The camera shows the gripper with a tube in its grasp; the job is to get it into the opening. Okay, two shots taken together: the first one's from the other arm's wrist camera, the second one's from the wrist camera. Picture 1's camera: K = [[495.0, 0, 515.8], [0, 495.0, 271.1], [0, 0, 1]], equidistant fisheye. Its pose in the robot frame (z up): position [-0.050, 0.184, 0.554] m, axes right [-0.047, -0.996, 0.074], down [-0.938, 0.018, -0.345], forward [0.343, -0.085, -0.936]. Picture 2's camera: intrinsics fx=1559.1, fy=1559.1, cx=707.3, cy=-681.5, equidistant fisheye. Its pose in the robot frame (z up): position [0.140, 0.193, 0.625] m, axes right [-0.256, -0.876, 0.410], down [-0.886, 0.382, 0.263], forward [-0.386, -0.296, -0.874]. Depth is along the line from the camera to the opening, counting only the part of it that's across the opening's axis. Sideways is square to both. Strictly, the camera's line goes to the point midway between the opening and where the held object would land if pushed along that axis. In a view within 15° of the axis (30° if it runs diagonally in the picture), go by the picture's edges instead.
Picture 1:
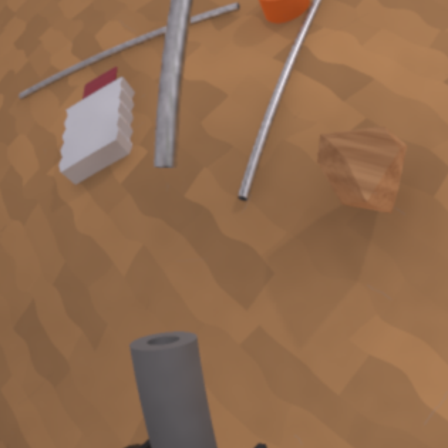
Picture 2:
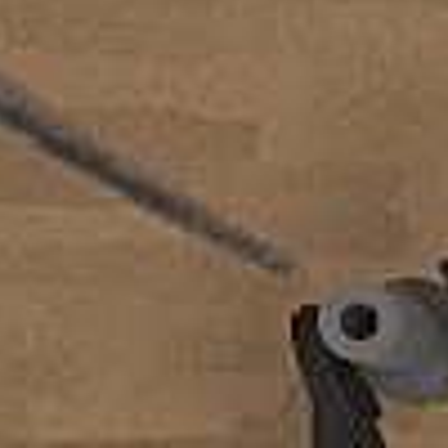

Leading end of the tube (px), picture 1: x=165, y=166
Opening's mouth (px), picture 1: x=163, y=340
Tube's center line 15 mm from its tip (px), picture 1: x=171, y=76
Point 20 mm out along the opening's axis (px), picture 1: x=151, y=209
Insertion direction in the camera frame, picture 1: [0.01, 0.99, 0.13]
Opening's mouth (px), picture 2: x=359, y=321
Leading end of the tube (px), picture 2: x=278, y=262
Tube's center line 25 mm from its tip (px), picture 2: x=219, y=230
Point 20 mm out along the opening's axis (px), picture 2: x=320, y=306
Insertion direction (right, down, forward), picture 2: [0.03, 0.66, 0.75]
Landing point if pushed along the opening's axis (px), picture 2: x=333, y=287
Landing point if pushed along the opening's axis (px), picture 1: x=176, y=331

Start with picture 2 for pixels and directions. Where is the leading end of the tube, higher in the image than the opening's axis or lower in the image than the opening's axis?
Higher

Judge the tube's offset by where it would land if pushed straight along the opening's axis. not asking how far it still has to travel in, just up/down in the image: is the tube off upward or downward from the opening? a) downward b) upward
b

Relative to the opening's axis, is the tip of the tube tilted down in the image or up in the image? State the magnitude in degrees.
1° down

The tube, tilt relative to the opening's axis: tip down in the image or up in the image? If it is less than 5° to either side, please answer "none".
none

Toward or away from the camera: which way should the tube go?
Toward the camera

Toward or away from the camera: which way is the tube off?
Away from the camera
